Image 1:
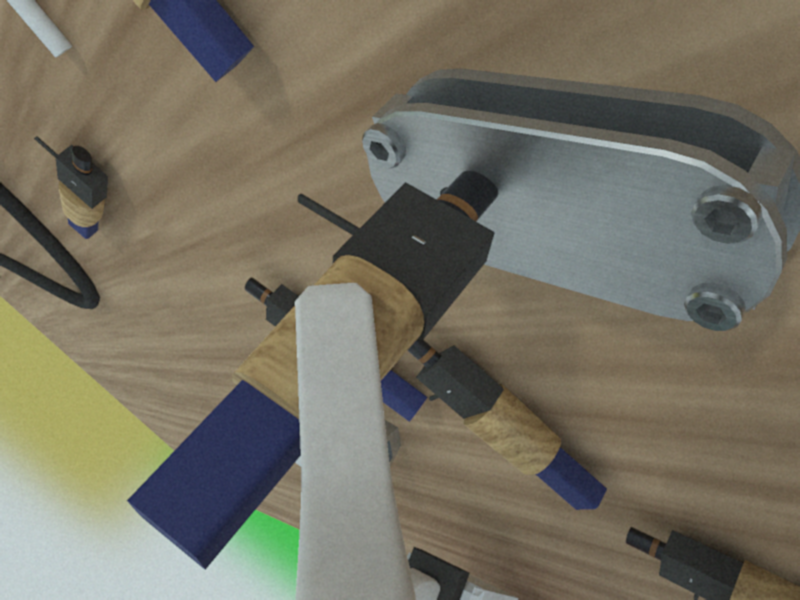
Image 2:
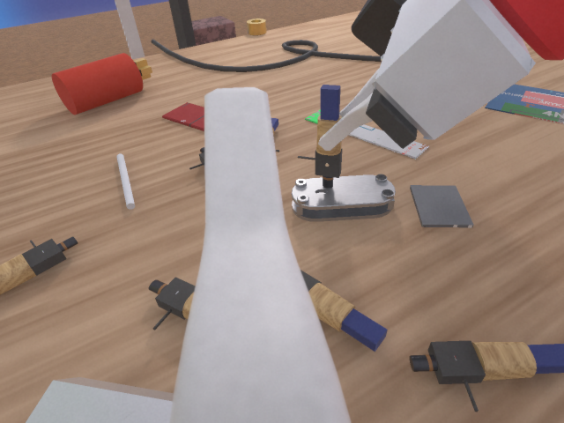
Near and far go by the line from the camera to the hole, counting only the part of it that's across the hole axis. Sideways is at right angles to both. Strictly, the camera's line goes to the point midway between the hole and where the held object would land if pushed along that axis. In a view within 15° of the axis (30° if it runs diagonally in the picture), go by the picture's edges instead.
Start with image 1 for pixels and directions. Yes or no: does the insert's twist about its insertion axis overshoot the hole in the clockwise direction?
Yes
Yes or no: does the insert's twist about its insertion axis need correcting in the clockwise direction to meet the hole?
No
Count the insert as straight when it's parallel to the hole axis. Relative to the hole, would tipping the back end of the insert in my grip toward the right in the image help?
Yes
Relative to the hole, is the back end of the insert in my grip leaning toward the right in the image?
No
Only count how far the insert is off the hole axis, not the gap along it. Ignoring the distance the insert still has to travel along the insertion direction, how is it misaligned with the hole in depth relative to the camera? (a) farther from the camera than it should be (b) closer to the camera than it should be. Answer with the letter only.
b
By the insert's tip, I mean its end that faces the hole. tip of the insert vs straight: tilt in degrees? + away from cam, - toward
+2.1°
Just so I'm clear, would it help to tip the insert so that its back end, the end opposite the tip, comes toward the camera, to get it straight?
No
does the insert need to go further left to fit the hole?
yes
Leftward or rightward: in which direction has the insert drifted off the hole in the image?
Rightward
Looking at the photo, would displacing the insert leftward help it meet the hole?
Yes
